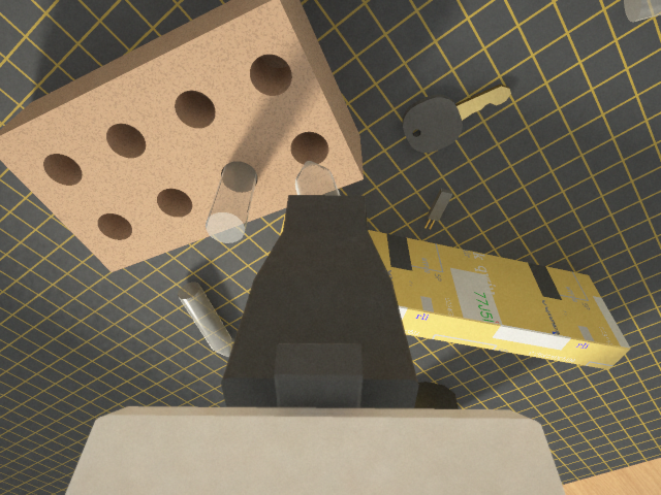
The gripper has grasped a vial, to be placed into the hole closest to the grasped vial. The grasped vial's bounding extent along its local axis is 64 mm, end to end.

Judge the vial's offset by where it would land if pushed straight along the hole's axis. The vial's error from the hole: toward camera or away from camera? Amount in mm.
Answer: Away from camera, 1 mm.
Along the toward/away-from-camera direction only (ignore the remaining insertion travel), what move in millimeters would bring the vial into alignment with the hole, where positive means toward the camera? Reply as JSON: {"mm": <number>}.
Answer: {"mm": 1}
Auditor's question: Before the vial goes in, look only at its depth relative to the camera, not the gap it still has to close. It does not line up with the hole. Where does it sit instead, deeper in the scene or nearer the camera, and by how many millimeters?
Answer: Deeper in the scene, 1 mm
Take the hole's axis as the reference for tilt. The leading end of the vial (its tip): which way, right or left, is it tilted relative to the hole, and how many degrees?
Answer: Left, 11°
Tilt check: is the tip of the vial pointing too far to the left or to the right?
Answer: left
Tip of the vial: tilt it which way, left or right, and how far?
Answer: 11° to the right
